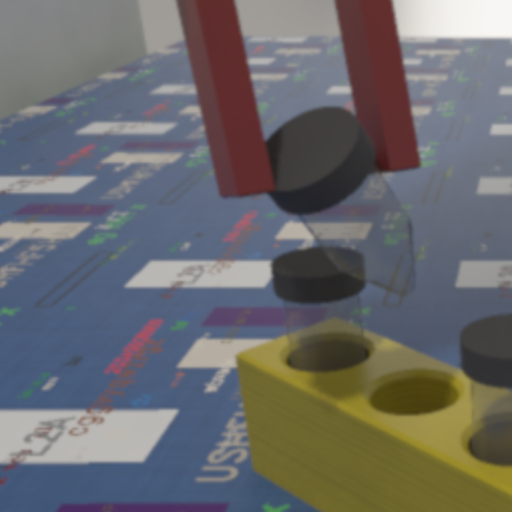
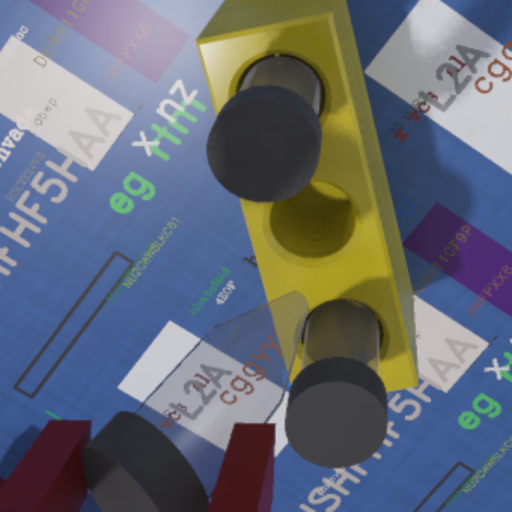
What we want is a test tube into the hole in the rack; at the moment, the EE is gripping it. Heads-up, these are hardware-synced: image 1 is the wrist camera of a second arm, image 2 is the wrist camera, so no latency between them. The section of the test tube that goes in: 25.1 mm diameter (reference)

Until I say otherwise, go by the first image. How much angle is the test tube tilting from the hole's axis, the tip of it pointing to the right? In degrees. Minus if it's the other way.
+23
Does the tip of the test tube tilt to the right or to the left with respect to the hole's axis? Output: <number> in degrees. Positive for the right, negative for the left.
+23
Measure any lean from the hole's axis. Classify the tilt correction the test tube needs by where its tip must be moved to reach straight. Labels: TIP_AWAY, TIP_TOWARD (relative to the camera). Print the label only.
TIP_TOWARD
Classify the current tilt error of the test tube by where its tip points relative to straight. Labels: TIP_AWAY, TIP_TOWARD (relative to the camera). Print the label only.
TIP_AWAY
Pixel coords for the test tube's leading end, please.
[406, 288]
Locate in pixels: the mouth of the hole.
[414, 391]
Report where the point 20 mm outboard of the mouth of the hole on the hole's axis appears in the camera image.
[410, 334]
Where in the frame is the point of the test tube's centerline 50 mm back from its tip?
[323, 172]
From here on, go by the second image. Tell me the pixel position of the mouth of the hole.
[312, 223]
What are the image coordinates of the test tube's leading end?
[299, 300]
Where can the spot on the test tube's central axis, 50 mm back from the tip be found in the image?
[160, 467]
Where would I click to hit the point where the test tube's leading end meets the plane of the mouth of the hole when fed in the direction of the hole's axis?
[311, 223]
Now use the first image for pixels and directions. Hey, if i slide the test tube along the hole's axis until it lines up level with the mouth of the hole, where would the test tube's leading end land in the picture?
[413, 391]
